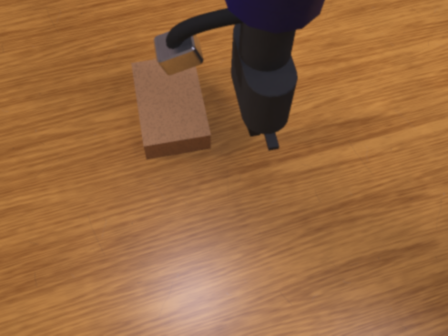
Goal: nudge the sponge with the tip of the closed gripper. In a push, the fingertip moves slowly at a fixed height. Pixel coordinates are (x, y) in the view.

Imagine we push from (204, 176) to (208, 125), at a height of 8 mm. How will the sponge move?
It slides, and turns counterclockwise by about 20° (seen from above).

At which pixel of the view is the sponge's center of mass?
(170, 105)

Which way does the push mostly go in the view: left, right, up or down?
up
